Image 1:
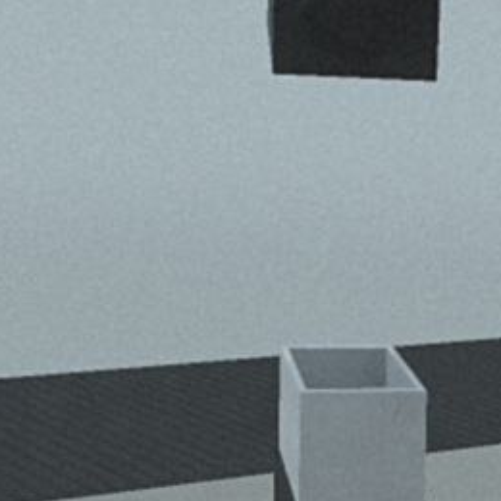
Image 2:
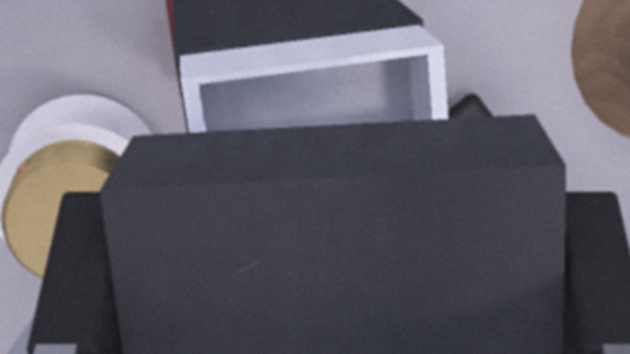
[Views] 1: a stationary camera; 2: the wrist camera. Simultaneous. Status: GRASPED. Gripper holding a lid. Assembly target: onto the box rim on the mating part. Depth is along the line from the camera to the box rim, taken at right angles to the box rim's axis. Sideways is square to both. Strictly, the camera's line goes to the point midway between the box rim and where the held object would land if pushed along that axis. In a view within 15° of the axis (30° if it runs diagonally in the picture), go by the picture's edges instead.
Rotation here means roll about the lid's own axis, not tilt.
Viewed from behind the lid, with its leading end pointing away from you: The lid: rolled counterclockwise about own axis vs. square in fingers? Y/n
Yes
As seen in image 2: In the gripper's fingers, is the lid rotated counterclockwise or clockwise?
Counterclockwise
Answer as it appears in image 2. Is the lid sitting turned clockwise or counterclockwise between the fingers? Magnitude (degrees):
3.2° counterclockwise
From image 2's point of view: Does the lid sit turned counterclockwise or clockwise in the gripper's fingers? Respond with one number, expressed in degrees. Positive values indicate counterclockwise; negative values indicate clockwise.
+3.2
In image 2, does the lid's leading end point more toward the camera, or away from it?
Away
